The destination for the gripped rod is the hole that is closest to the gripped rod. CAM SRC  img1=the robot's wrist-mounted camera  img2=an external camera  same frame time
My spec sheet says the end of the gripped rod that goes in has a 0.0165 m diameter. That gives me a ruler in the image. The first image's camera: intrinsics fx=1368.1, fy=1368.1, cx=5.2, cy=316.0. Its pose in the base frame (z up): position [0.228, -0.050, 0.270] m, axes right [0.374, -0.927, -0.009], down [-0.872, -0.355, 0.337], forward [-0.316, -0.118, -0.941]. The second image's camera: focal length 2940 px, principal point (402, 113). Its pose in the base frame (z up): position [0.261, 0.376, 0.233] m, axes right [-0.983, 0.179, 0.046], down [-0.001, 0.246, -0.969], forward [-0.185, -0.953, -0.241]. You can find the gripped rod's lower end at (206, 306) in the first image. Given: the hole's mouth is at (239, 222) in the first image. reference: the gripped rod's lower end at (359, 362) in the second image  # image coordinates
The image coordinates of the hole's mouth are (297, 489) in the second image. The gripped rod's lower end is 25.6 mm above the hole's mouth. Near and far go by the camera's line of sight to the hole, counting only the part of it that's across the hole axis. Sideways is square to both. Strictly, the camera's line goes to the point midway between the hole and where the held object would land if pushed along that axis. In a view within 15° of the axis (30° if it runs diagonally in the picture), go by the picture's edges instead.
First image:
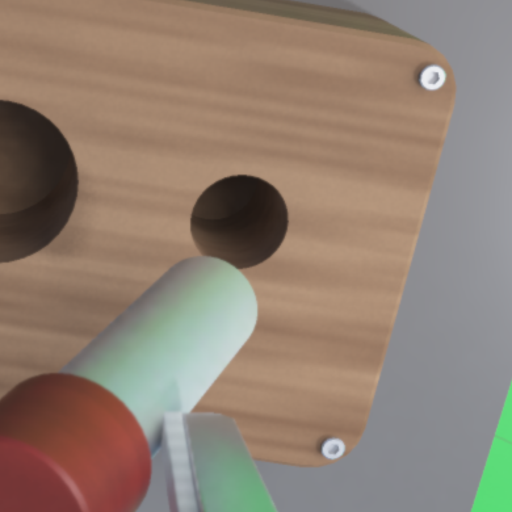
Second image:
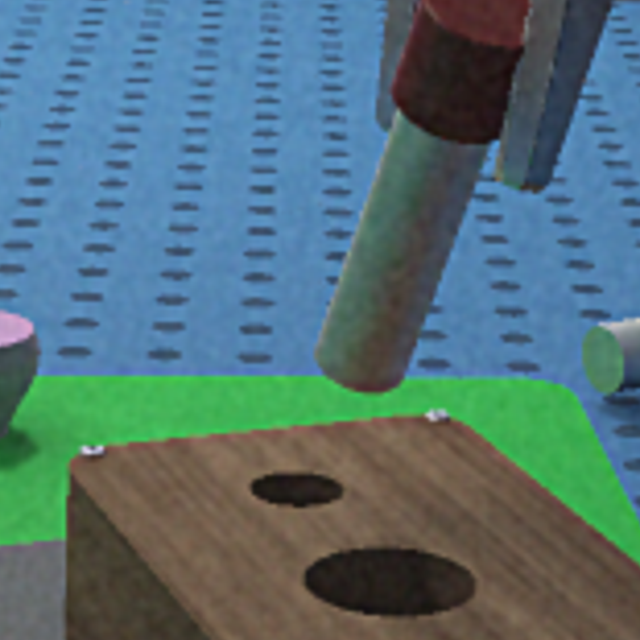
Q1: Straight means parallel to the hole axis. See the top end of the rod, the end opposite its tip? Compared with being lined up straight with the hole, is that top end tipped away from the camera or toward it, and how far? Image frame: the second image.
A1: Toward the camera, 20 degrees.
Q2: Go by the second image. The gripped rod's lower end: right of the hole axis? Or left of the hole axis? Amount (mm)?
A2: 10 mm right
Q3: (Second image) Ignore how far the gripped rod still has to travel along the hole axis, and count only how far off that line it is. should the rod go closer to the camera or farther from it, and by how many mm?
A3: farther from the camera, 4 mm
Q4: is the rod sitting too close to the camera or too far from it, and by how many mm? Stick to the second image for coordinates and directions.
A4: too close to the camera, 4 mm
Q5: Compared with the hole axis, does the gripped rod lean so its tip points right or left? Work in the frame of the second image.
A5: Left
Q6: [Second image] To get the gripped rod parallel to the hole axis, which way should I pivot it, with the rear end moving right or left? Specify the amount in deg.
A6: 13° left
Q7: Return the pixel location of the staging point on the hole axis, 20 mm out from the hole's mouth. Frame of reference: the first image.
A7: (258, 256)
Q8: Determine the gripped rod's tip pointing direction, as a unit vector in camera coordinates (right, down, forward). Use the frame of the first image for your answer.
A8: [0.42, -0.32, 0.85]
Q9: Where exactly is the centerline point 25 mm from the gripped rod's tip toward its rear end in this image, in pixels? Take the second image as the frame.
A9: (399, 252)
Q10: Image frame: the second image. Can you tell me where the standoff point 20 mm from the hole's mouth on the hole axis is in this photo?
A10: (301, 382)
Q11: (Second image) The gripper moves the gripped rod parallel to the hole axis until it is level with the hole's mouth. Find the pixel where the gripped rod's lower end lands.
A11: (353, 499)
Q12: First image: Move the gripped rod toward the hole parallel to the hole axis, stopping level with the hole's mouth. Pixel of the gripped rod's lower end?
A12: (187, 257)
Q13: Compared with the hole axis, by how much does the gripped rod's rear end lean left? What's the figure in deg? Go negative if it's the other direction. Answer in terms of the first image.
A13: +22
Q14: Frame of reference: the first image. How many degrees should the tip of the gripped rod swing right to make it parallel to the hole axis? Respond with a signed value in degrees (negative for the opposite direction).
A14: -22
